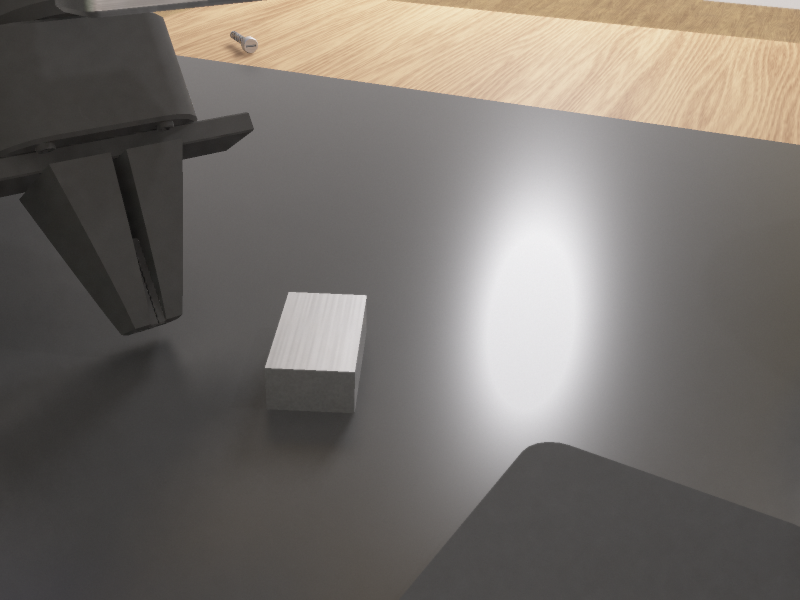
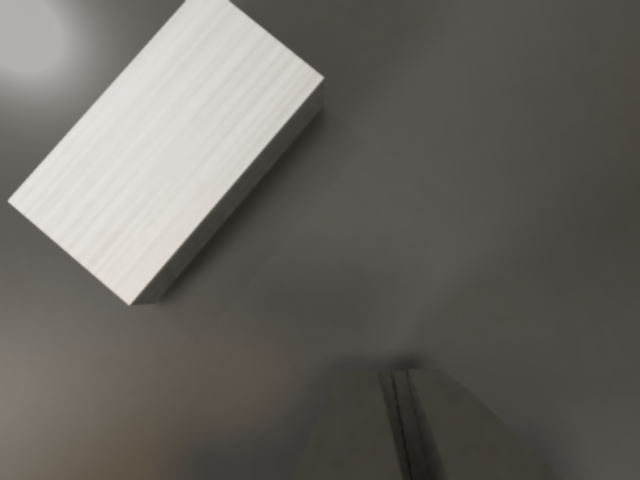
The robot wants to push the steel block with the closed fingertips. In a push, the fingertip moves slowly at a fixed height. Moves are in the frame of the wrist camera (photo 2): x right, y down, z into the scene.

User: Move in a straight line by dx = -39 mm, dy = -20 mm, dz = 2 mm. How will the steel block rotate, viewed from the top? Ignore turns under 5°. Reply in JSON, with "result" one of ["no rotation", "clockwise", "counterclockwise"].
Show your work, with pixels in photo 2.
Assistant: The push goes from [389, 400] to [130, 262].
In photo 2, it goes mostly left.
The center of mass is at [178, 149].
The push's line passes below the center of mass.
Pushing left, below the center of mass, turns it clockwise.
Answer: {"result": "clockwise"}

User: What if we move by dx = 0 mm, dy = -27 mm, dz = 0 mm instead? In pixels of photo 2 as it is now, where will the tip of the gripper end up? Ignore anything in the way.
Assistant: [389, 216]
